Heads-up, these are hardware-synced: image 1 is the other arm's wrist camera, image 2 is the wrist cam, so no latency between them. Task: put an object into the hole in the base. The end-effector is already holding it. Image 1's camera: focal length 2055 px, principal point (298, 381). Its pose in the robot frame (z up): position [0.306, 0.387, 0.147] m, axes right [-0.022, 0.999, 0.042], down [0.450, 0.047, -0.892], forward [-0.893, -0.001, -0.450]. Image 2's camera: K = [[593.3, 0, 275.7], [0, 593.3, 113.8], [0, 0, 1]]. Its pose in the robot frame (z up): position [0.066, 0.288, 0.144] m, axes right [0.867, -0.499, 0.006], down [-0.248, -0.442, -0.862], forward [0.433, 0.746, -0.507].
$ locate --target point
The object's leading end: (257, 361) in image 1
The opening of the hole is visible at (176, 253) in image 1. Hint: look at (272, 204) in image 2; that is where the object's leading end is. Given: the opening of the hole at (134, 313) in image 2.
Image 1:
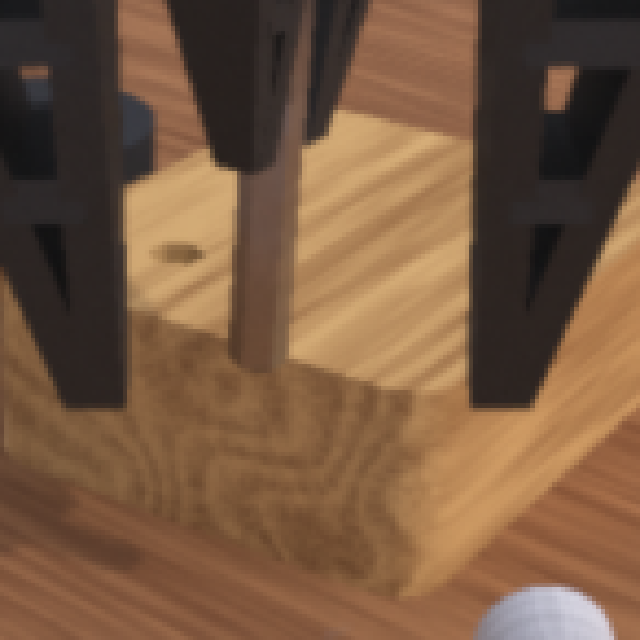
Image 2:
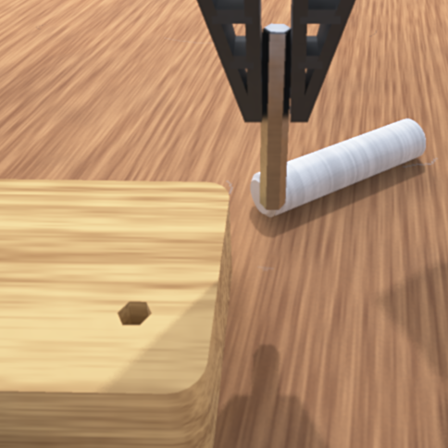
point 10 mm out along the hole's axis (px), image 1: (178, 174)
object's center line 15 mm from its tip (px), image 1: (266, 226)
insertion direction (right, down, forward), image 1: [-0.04, 0.89, 0.45]
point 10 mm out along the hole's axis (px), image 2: (128, 276)
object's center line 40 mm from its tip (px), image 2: (277, 44)
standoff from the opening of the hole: 4.9 mm
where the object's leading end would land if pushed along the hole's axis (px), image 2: (272, 219)
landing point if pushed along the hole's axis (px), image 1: (255, 403)
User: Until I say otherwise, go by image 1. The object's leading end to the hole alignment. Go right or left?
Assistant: left
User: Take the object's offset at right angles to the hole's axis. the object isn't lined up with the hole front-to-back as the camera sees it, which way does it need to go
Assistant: back, away from the camera
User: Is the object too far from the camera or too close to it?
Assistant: Too close to the camera, by 38.1 mm.
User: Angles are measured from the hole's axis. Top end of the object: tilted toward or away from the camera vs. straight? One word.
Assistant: toward
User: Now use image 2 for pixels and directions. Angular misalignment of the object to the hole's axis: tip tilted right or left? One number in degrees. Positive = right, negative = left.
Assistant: -1
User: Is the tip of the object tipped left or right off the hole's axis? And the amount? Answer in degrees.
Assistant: left, 1°
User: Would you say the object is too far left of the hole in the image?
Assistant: No
